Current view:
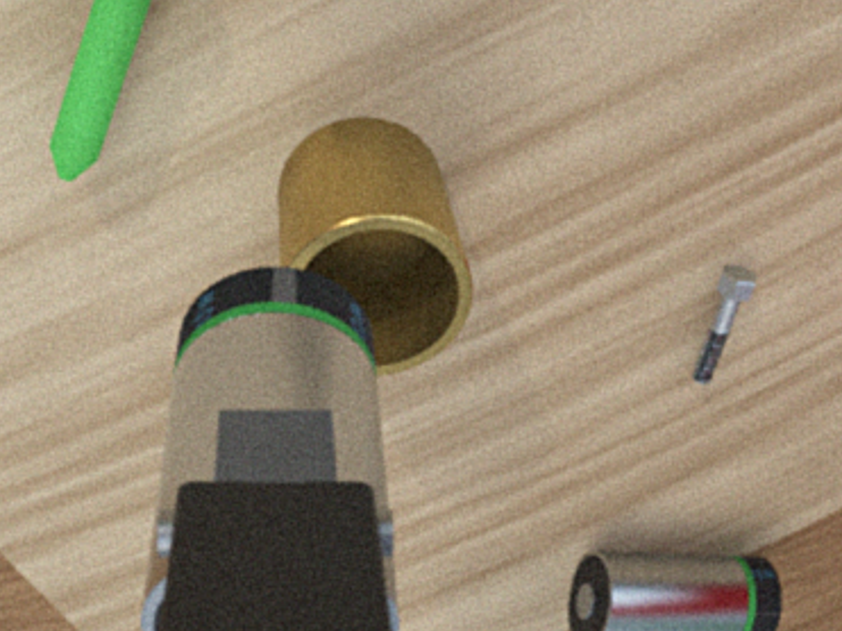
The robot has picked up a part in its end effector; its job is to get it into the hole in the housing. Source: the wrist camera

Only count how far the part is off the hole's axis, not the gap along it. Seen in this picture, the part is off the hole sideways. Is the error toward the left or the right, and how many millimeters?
Toward the left, 19.4 mm
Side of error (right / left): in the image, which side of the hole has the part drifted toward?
Left
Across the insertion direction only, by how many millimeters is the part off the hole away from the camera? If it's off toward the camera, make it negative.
-15.9 mm
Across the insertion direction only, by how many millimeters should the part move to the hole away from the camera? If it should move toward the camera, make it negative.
+15.9 mm
